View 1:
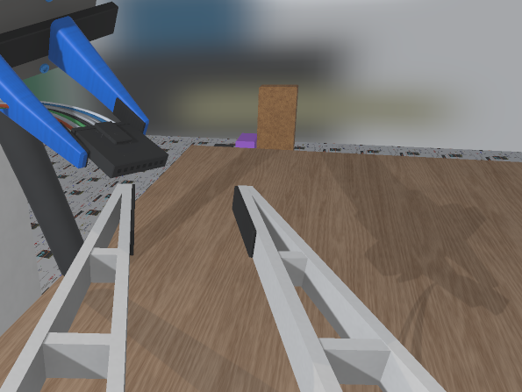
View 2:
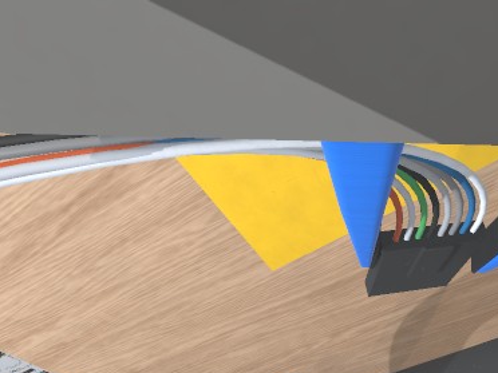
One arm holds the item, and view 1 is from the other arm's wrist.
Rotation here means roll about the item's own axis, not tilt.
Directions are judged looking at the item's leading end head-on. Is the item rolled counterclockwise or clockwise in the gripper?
clockwise

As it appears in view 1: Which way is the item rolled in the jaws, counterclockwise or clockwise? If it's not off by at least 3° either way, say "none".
clockwise

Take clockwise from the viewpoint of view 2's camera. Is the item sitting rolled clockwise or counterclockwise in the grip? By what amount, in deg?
counterclockwise, 14°

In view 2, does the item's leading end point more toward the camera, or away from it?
away

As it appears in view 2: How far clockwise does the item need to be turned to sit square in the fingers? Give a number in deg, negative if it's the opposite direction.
14
